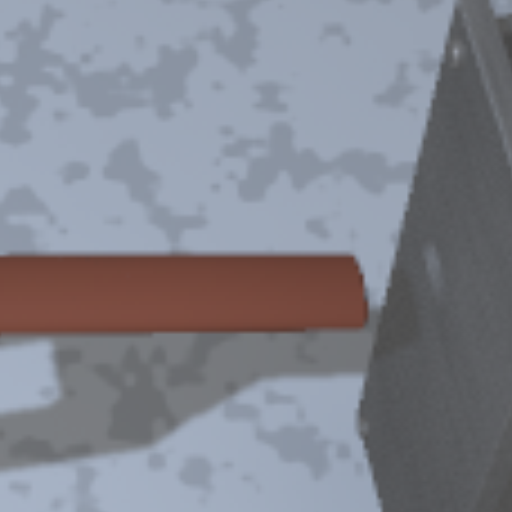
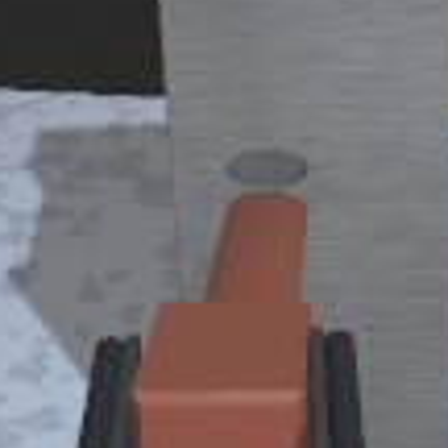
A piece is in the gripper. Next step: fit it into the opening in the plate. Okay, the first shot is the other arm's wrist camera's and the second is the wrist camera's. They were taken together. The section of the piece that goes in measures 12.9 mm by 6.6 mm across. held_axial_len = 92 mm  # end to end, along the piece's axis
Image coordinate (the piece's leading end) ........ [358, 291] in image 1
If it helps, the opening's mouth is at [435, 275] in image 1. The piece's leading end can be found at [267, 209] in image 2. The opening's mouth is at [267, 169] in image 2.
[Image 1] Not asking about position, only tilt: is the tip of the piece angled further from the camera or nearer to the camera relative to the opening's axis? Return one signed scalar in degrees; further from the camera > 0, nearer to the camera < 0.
9
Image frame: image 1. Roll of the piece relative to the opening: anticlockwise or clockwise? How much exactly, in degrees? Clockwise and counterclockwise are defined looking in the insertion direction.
0°
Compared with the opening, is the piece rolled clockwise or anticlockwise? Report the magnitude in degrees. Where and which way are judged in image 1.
0°
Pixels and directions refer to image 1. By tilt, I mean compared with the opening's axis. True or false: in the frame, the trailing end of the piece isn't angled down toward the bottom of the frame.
True
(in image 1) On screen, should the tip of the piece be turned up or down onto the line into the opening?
up
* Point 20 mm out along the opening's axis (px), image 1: [304, 296]
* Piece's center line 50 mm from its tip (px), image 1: [29, 294]
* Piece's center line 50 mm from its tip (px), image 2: [246, 325]
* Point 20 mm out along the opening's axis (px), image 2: [267, 229]
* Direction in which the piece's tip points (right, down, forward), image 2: [0.07, -0.23, 0.97]
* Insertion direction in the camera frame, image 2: [0.01, -0.42, 0.91]
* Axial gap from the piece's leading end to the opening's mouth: 11.7 mm
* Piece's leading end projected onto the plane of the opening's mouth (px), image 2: [267, 174]
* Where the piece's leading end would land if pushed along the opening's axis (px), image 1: [434, 279]
